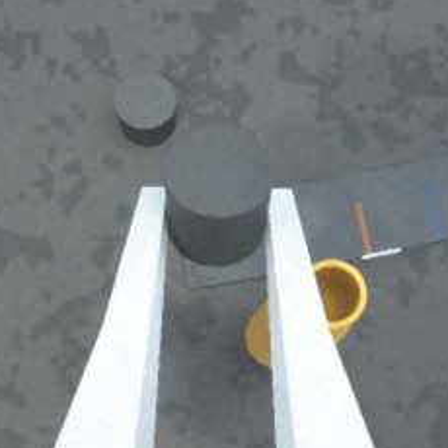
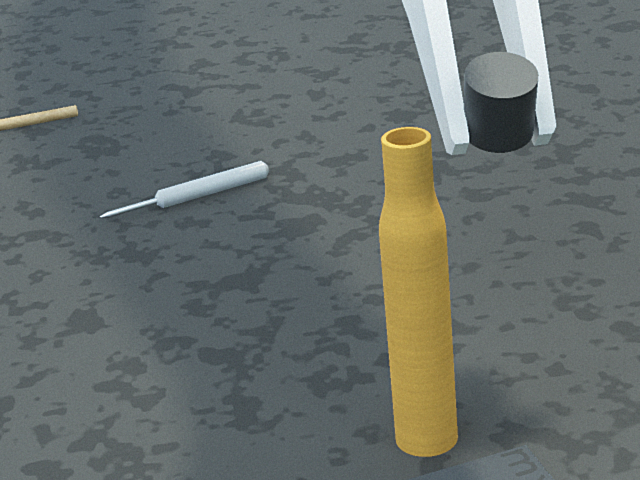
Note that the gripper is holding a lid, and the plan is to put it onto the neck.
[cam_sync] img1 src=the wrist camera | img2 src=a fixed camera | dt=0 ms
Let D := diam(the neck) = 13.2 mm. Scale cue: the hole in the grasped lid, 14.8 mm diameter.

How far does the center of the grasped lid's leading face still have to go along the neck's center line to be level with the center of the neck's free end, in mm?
3.9 mm
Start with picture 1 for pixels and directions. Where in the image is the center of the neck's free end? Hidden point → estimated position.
(332, 293)
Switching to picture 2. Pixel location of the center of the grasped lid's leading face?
(497, 130)
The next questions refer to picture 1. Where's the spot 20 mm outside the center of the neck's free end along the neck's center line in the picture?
(352, 277)
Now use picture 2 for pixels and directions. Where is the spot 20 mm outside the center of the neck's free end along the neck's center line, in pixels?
(401, 66)
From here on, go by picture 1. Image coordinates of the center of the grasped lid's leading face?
(215, 223)
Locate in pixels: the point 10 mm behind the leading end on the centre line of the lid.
(217, 195)
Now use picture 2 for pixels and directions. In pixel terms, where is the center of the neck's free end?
(406, 136)
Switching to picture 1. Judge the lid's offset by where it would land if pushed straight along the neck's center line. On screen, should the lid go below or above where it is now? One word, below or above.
below
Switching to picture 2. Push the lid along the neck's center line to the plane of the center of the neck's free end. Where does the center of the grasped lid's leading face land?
(498, 144)
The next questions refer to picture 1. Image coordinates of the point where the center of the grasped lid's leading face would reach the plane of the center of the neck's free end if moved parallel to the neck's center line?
(215, 228)
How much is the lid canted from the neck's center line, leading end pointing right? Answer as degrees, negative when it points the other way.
0
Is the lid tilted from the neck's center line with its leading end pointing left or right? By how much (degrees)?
0°
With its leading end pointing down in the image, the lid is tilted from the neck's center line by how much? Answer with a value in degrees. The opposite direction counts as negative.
17
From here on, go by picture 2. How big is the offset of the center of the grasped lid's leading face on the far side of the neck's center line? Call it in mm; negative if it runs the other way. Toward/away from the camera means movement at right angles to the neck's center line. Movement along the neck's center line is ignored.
-7.8
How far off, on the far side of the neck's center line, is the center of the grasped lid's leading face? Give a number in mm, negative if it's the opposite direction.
-7.8
